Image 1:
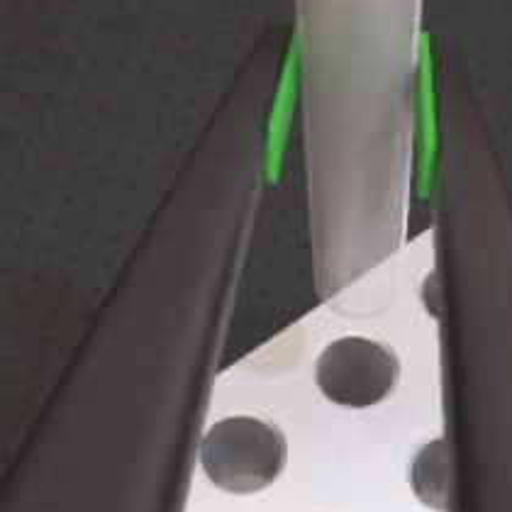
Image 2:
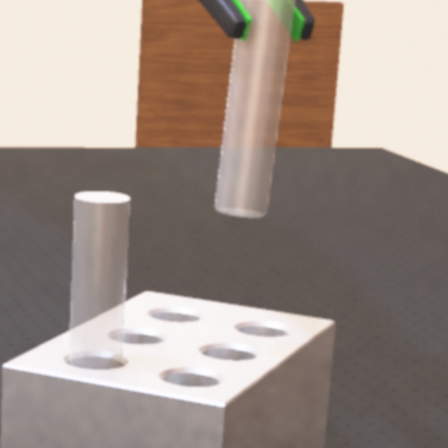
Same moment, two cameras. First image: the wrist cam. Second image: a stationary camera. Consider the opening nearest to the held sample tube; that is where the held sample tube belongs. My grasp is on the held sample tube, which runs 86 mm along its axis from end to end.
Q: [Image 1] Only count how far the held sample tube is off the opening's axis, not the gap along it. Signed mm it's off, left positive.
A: 1.5 mm

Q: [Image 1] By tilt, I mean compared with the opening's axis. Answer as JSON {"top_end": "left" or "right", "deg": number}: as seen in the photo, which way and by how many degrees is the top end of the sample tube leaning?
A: {"top_end": "left", "deg": 4}

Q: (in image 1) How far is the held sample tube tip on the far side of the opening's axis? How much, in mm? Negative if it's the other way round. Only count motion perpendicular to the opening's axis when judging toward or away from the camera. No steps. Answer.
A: -2.7

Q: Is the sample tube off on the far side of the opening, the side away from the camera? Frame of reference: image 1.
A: No
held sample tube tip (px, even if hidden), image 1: [358, 281]
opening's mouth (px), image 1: [355, 368]
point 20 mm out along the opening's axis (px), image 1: [361, 325]
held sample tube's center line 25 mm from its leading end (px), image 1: [358, 200]
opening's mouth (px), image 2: [229, 351]
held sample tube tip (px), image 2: [240, 212]
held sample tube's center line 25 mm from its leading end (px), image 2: [251, 126]
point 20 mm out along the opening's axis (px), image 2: [234, 286]
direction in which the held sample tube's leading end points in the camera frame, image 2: [-0.11, 0.95, 0.29]
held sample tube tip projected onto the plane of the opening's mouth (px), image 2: [231, 348]
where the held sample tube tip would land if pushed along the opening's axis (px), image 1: [346, 379]
